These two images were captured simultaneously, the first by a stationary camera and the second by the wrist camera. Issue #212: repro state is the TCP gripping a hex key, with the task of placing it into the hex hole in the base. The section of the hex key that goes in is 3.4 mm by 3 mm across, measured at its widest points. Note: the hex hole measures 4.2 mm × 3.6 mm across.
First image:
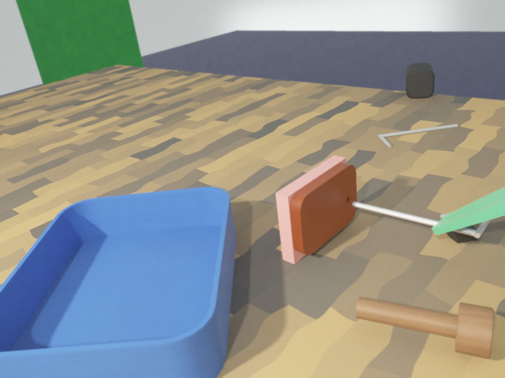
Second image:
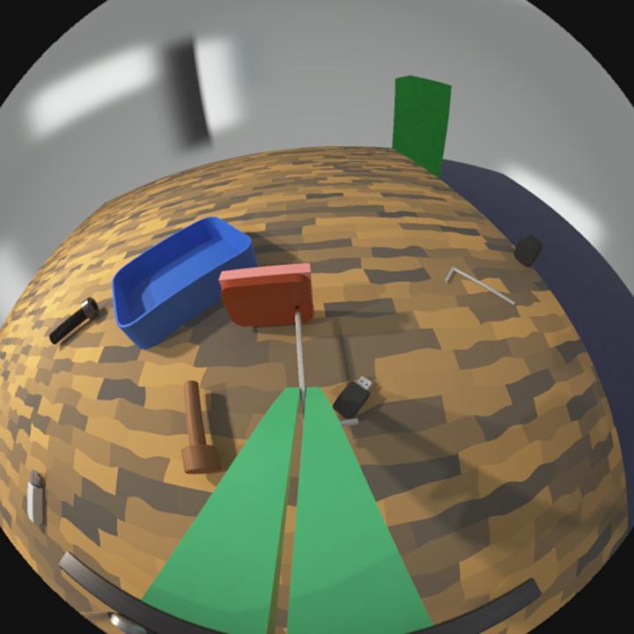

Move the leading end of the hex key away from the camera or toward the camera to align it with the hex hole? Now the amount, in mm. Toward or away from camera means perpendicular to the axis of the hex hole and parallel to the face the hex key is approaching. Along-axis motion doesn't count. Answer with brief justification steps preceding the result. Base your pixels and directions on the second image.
The second image: leading end at [297, 313], hex hole at [297, 307]
The first image: leading end at [353, 203], hex hole at [348, 199]
Let g be the gap along the axis, d the offset away from the second image's camera, and s the offset to the right in the second image
s ≈ 0.5 mm
In the second image it looks 3.8 mm out along the axis: 0.75 g + 0.67 d = 3.8
In the first image it looks 1.7 mm across the axis (down is positive): 0.9 d - 0.44 s = 1.7
Solving: g = 3.2 mm, d = 2.1 mm
Answer: Toward, 2.1 mm
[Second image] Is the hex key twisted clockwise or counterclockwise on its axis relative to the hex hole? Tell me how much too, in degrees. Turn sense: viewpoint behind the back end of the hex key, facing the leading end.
Unclear from this view: somewhere between 34° clockwise and 11° counterclockwise. I'd look again from closer, or from another side.
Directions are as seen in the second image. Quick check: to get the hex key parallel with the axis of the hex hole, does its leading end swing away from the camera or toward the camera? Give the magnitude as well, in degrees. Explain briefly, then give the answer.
If it were straight, the hex key would be seen about 50° from end-on
It's seen about 49° from end-on
Its back end leans 50 - 49 = 1° toward the camera, so its leading end points away from the camera
Answer: Toward, 1°
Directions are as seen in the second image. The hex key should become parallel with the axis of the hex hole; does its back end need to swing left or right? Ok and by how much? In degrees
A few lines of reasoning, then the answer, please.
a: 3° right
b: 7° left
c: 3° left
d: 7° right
Leading end at [297, 313]
50 mm back along its center line: [302, 386]
If it were straight, that would be at [297, 387]
The difference has a component of 5.7 px right
At about 1.93 px/mm, that's 5.7 / 1.93 = 3.0 mm
Its back end leans asin(3.0 / 50) = 3° that way, so its leading end points left
Answer: c
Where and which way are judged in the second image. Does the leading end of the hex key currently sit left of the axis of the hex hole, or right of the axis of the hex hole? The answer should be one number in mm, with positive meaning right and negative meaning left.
0.5
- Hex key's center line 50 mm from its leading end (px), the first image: [435, 223]
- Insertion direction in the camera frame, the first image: [-0.74, -0.22, 0.64]
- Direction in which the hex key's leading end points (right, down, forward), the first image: [-0.78, -0.20, 0.60]
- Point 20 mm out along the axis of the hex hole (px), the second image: [296, 333]
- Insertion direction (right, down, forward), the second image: [-0.04, -0.77, 0.63]
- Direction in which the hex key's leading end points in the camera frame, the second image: [-0.10, -0.77, 0.63]
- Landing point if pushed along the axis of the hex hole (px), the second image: [297, 309]
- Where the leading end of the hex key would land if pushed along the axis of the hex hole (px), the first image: [348, 202]
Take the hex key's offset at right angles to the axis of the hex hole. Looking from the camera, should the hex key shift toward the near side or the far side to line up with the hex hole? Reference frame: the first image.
Near side
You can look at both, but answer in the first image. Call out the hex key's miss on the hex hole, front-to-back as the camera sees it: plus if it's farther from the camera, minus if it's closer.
+1.4 mm
